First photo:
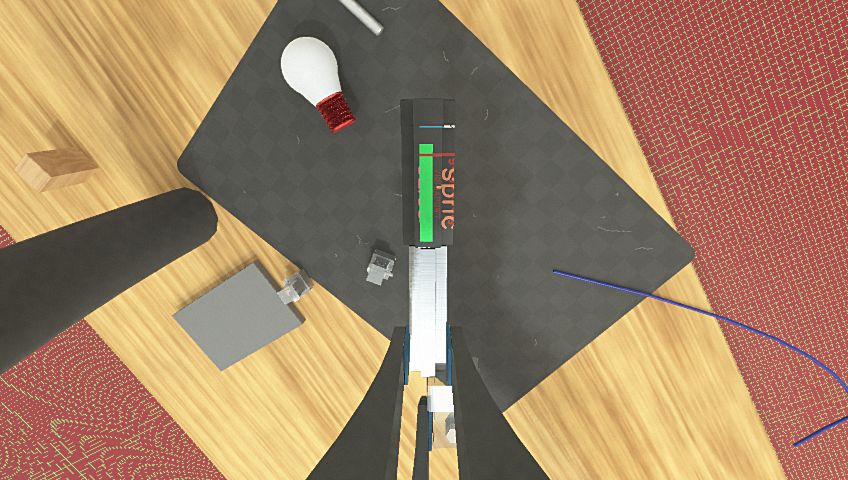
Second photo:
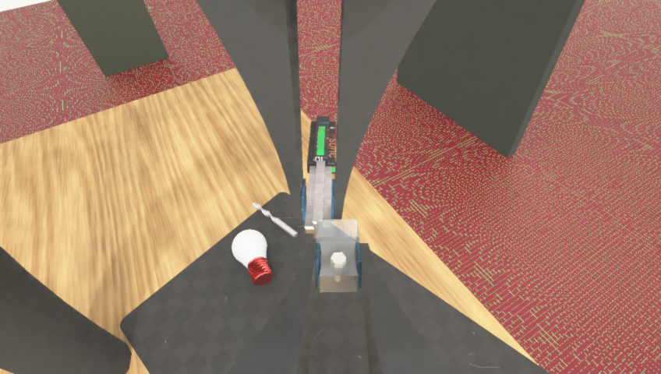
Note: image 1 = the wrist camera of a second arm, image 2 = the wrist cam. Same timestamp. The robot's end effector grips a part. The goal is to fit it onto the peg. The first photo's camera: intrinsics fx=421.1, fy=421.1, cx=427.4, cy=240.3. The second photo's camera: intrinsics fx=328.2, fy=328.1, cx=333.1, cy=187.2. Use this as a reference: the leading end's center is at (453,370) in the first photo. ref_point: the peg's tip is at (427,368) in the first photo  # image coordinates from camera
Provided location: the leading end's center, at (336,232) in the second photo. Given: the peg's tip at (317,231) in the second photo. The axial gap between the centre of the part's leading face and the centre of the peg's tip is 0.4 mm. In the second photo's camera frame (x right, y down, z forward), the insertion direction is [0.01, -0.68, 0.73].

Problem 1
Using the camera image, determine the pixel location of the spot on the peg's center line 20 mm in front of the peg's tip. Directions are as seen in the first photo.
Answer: (427,410)
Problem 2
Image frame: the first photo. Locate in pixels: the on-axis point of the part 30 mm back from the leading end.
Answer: (454,431)
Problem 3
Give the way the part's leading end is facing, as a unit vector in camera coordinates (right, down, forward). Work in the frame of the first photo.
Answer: [-0.03, -0.97, -0.24]
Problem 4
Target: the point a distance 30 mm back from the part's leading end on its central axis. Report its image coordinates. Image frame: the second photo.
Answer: (338,280)
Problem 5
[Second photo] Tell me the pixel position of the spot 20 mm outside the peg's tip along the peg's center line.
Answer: (316,262)
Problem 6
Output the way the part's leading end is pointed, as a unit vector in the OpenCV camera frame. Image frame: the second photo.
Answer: [-0.02, -0.68, 0.73]
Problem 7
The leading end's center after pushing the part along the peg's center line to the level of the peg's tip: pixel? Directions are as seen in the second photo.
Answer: (336,231)
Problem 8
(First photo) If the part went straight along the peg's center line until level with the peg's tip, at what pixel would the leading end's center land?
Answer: (453,369)
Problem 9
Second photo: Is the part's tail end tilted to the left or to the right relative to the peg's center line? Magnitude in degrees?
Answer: Right, 1°
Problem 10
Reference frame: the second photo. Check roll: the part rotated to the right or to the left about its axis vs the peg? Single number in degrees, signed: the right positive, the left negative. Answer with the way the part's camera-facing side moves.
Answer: -1
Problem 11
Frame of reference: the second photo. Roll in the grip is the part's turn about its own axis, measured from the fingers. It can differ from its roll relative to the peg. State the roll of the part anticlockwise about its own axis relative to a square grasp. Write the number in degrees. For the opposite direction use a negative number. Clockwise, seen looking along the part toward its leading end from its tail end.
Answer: -1
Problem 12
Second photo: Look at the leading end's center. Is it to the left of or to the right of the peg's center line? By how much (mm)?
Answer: Right, 11 mm
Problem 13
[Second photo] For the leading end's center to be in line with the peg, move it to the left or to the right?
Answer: Left
